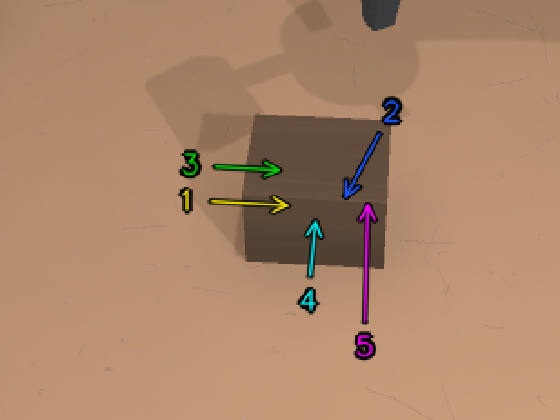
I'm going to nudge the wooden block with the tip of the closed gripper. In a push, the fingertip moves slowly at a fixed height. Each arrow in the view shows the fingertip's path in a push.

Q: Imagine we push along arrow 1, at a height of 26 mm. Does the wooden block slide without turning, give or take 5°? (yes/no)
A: no
